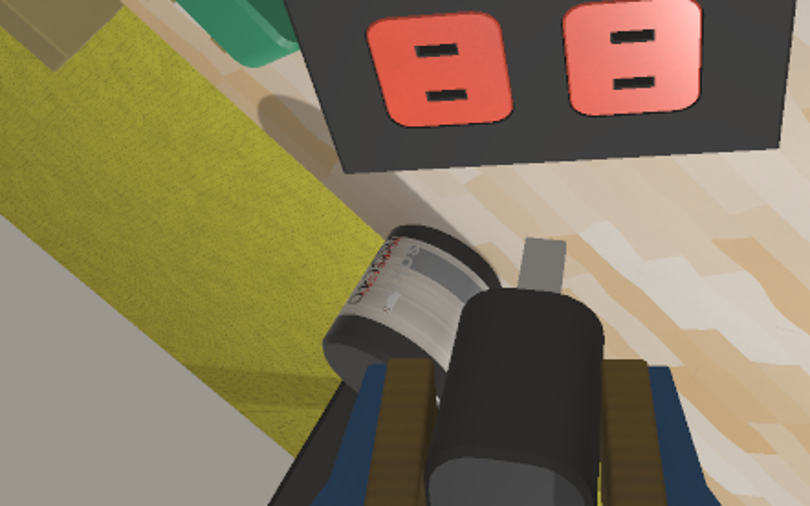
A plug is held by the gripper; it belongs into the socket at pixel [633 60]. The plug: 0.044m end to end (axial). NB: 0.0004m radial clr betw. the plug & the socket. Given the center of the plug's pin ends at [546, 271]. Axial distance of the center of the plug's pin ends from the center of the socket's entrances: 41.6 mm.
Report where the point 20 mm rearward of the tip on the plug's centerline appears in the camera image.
[531, 377]

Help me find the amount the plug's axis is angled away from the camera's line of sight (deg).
45

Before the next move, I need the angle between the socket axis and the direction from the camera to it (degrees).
48

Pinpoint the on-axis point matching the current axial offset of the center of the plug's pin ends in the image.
[660, 259]

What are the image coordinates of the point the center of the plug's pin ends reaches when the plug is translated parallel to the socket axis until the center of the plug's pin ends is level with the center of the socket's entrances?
[539, 73]

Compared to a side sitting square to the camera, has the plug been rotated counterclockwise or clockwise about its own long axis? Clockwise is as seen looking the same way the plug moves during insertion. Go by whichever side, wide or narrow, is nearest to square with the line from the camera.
Counterclockwise

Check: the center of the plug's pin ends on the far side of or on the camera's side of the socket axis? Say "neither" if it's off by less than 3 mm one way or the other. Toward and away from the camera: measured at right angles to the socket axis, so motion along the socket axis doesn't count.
neither

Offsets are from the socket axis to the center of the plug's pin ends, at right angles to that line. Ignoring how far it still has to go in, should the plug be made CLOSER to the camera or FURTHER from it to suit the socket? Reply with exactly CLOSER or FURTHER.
CLOSER

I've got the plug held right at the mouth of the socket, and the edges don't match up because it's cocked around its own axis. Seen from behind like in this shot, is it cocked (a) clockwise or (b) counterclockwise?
a

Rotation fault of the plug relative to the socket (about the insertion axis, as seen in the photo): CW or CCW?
CW

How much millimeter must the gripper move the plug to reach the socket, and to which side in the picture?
17.7 mm to the right

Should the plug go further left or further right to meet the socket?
right

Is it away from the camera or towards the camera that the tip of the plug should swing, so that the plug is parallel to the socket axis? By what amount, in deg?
15° towards

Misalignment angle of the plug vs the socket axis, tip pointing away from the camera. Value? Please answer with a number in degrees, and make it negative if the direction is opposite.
15

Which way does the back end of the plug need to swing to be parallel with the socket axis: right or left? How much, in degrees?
7° right

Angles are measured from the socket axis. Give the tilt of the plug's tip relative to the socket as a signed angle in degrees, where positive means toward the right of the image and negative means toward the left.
+7°
